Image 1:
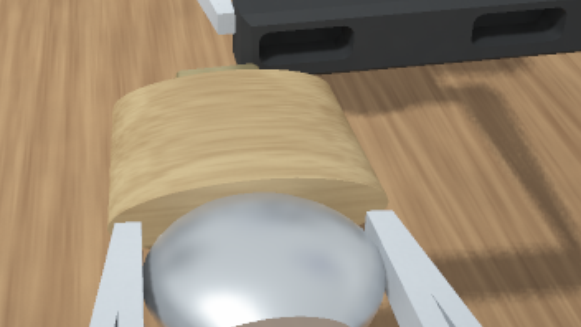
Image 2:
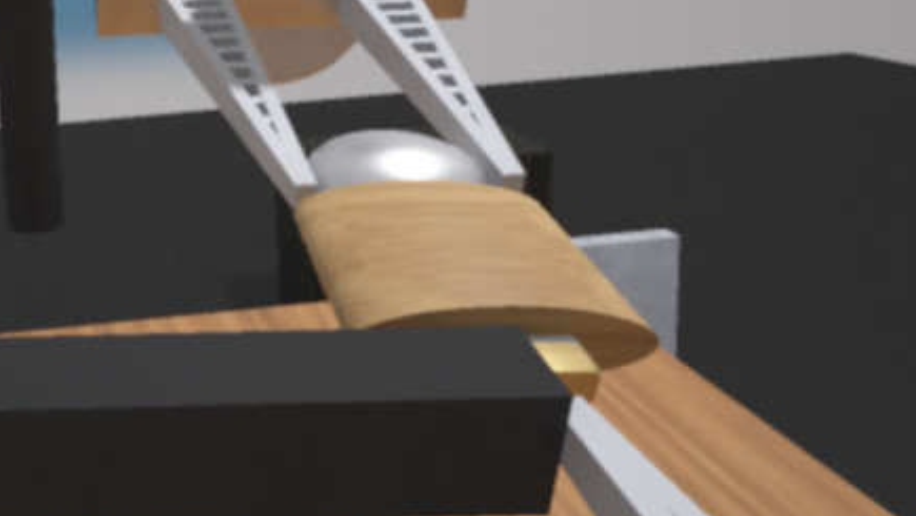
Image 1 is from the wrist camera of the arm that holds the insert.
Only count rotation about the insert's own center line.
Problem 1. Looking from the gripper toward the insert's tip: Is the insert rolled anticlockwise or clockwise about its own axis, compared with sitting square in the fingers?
Anticlockwise
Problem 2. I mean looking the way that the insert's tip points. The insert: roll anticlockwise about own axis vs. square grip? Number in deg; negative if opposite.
4
